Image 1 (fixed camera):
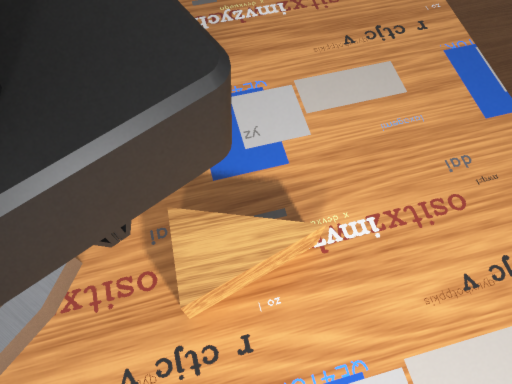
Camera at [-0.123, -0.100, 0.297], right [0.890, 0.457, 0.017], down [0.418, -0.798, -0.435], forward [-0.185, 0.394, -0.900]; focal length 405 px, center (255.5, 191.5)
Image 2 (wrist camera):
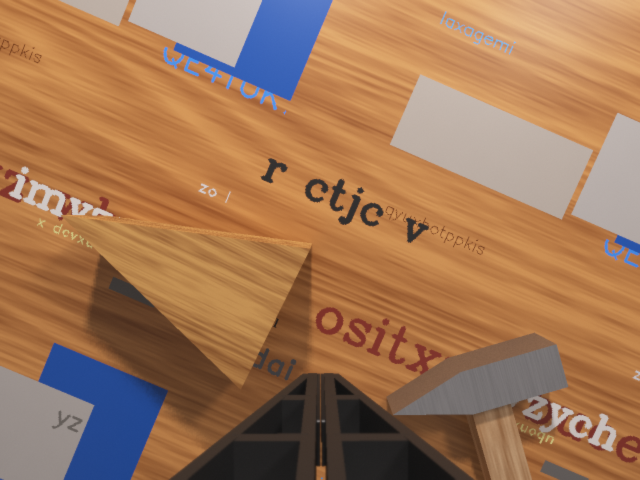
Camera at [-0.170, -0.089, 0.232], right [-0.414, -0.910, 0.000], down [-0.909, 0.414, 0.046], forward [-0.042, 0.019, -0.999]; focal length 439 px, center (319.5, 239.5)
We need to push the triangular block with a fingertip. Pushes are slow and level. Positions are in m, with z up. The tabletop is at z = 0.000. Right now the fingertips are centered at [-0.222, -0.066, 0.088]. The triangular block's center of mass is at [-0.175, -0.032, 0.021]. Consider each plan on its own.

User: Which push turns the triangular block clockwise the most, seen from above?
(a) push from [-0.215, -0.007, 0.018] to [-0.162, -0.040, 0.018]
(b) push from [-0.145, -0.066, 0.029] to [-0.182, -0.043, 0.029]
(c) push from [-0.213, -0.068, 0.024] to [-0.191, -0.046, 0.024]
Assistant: (b)

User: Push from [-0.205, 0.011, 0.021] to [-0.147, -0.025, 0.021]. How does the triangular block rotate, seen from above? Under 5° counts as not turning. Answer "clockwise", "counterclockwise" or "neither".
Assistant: clockwise

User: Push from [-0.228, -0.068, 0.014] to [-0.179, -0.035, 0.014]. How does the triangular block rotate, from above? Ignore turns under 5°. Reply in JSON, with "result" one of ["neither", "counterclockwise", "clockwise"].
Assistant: {"result": "neither"}
